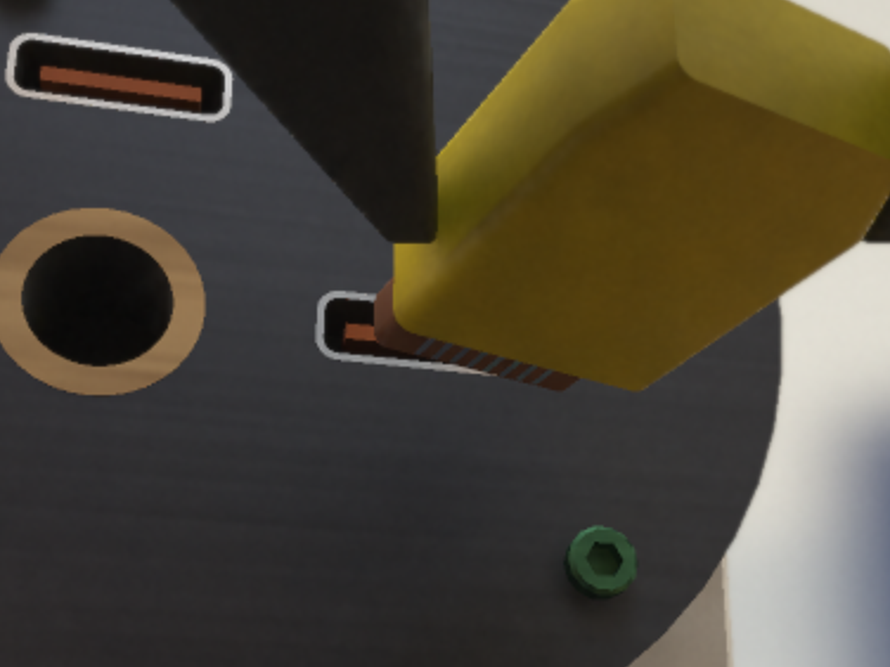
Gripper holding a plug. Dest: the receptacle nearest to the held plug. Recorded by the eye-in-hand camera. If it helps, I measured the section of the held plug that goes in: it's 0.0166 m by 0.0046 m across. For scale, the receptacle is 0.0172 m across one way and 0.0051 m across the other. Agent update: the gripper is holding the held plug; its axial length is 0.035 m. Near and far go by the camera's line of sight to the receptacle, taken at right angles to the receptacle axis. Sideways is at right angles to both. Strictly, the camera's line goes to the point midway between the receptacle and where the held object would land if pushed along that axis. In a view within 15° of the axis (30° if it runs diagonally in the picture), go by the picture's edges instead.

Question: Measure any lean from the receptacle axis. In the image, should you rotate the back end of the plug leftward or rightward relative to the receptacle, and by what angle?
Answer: Leftward, 15.0°
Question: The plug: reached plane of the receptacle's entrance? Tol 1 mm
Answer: no
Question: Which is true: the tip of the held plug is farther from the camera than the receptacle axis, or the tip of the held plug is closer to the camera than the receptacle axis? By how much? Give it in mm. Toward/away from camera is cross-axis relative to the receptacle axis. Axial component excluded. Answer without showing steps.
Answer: closer, 5.2 mm
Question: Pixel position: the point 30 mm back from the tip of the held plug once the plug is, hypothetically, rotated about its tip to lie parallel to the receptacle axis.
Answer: (591, 97)
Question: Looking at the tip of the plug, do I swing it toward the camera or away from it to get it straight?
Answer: Away
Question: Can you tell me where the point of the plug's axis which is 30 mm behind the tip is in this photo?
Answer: (731, 117)
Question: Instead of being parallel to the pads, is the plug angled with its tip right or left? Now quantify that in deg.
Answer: left, 29.6°
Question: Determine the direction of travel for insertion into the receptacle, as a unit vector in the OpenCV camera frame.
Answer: [-0.22, 0.30, 0.93]
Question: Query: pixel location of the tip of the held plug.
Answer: (472, 344)
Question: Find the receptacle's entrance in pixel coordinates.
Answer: (426, 334)
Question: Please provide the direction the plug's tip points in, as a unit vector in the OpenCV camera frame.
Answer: [-0.49, 0.30, 0.81]
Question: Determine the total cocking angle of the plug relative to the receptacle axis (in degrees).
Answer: 17.0°
